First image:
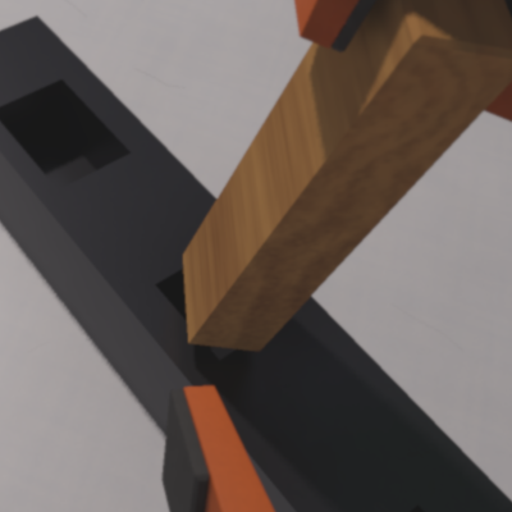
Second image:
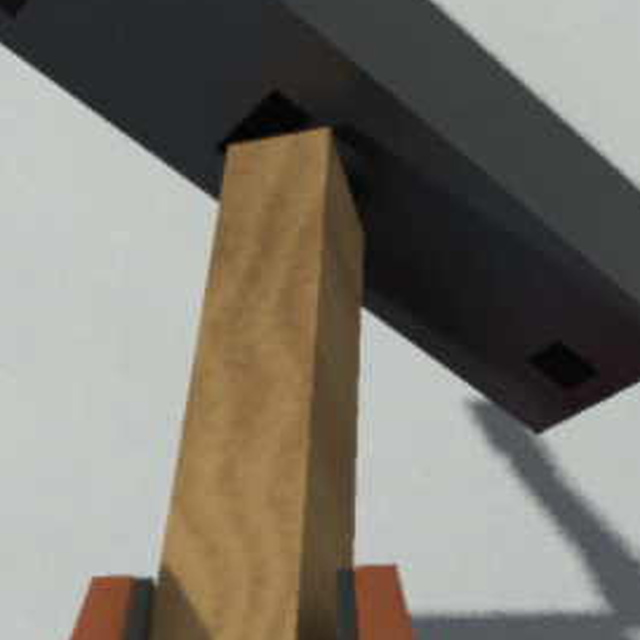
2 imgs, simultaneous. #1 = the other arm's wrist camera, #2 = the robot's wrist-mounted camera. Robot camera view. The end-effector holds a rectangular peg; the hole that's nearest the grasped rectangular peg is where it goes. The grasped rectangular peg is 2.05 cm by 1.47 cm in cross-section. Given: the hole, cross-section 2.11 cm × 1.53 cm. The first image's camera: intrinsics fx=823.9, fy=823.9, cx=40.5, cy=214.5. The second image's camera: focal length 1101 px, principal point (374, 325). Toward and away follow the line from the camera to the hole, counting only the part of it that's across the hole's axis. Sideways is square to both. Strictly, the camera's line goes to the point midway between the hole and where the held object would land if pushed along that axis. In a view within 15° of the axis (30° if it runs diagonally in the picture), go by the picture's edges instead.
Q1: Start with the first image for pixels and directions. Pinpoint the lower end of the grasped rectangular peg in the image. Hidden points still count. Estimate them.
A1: (218, 303)

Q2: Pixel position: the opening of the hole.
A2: (214, 304)

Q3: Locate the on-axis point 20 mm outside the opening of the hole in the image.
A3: (235, 251)

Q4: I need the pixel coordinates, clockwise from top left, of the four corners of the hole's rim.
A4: (154, 284), (209, 252), (275, 324), (219, 360)

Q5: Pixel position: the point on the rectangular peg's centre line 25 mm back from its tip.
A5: (266, 240)

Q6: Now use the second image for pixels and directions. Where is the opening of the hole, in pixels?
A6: (300, 162)

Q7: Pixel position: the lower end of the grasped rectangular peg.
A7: (298, 188)

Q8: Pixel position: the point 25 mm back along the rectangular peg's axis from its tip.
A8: (287, 311)

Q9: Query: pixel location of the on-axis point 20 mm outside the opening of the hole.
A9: (271, 253)

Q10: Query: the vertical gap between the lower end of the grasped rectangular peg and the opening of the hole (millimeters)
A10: 3.6

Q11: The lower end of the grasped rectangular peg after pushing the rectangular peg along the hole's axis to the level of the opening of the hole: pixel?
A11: (303, 173)

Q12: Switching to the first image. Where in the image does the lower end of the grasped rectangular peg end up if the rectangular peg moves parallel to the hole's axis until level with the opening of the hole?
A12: (215, 312)

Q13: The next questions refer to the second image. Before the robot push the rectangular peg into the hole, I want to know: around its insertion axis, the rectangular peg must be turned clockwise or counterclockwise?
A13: Counterclockwise

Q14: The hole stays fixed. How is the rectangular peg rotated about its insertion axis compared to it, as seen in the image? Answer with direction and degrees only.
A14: clockwise 35.8 degrees

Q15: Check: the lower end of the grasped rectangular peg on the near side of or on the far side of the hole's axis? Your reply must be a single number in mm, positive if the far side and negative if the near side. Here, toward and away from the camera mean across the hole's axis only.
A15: 1.7

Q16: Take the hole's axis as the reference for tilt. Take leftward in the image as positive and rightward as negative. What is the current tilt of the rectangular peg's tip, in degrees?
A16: 7.8°

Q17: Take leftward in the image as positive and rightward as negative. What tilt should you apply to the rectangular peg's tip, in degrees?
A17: -7.8°

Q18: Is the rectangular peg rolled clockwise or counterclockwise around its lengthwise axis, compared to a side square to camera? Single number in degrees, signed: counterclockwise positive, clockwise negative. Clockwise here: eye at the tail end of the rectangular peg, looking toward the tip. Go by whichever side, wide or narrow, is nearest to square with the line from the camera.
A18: 20.0

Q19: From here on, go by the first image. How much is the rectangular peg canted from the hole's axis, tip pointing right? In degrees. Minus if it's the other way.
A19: -8.0

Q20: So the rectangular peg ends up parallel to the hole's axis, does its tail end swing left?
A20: Yes
